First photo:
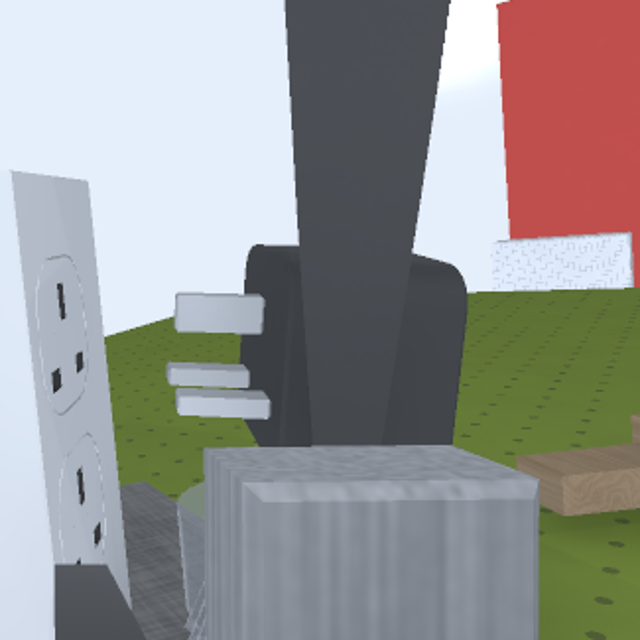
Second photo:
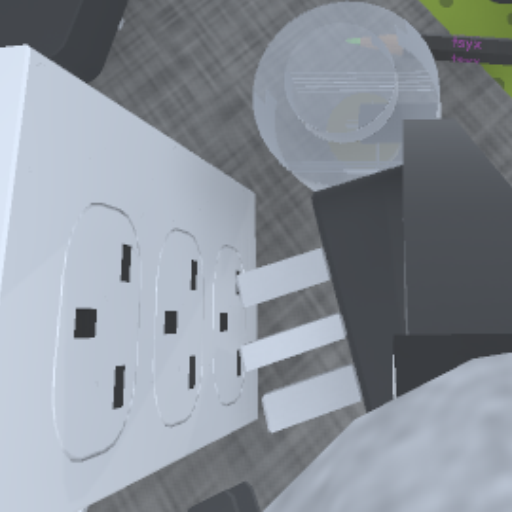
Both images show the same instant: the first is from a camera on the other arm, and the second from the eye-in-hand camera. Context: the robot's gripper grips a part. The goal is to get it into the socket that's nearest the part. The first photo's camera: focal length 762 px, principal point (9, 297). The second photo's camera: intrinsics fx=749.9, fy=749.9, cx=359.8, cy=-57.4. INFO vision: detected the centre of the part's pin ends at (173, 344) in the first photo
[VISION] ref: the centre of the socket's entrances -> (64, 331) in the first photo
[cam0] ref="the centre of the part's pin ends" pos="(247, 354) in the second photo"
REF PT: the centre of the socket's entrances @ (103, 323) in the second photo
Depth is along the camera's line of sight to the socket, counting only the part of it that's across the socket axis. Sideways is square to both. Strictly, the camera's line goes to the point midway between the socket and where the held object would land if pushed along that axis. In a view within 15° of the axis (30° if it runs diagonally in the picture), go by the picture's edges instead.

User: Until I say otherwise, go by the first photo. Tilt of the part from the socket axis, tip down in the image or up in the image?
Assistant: Up
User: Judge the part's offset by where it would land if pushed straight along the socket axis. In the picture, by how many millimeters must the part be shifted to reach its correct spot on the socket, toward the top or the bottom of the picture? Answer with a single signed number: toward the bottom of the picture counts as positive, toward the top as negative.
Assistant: -4.5 mm
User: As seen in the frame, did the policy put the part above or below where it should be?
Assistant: Below
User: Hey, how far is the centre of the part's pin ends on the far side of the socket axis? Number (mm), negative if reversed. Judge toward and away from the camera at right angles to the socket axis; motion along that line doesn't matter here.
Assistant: -6.9
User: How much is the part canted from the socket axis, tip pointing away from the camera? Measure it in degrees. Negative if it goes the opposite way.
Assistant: -13
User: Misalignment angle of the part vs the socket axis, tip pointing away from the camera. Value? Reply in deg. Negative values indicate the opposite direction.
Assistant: -13
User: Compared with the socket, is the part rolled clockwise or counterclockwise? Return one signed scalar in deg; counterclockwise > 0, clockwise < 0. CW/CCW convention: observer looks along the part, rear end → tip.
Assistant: 3
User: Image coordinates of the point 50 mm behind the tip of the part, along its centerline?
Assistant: (411, 353)
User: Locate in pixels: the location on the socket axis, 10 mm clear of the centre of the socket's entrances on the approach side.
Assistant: (105, 329)
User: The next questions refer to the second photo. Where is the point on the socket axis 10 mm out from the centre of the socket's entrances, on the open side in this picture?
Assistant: (154, 318)
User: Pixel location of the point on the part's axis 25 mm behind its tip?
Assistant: (375, 311)
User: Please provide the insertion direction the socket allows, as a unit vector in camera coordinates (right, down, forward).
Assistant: [-0.99, 0.12, 0.06]
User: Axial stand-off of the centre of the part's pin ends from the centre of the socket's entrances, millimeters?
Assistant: 26.7 mm
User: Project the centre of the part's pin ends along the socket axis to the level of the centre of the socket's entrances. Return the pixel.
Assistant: (107, 367)
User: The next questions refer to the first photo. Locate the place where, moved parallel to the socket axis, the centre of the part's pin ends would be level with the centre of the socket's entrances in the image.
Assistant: (58, 351)
